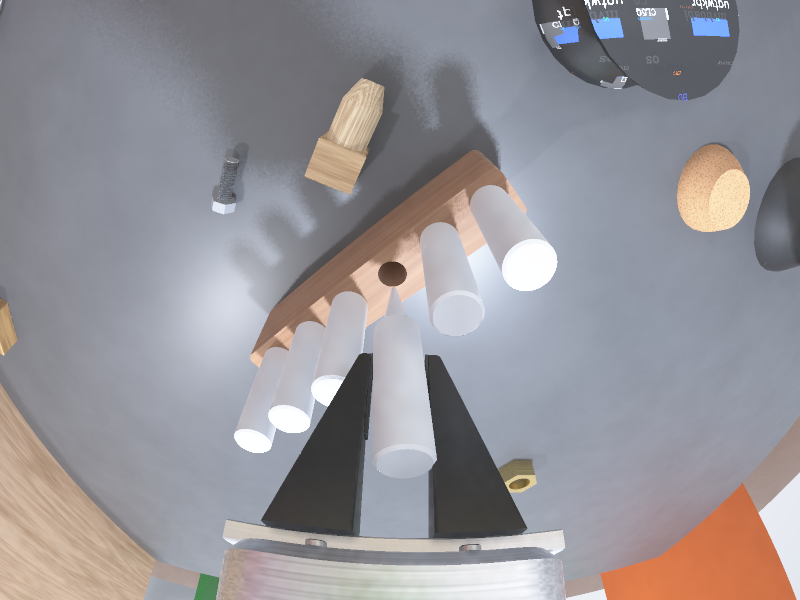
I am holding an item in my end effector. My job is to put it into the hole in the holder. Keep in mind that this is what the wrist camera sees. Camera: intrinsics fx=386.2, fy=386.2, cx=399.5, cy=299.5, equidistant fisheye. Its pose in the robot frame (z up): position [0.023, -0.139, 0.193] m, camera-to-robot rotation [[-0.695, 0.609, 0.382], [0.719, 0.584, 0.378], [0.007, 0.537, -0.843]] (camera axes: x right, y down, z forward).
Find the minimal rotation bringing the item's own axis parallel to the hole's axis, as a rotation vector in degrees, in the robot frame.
[2, 1, 0]
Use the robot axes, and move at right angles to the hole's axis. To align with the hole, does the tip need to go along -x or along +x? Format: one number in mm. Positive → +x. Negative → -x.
-2
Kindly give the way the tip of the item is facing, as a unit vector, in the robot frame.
[0.01, -0.04, -1.00]
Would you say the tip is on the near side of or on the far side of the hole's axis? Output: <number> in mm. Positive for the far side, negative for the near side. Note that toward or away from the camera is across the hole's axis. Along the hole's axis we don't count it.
+3
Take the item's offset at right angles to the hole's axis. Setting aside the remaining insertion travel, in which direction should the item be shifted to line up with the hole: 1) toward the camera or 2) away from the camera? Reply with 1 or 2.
1
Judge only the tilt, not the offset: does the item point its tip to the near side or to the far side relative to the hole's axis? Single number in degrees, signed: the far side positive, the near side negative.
-1
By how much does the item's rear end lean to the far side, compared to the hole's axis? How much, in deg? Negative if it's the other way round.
+1
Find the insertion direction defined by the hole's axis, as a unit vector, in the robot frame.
[0.00, 0.00, -1.00]
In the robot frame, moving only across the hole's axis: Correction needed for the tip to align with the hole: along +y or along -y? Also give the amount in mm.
-y, 3 mm
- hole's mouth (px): [392, 274]
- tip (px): [394, 289]
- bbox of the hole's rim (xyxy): [378, 261, 406, 286]
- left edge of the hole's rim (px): [377, 273]
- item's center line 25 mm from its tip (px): [396, 324]
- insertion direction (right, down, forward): [-0.01, -0.54, 0.84]
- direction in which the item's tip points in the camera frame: [-0.04, -0.56, 0.83]
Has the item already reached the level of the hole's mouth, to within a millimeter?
no
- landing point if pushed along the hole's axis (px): [394, 279]
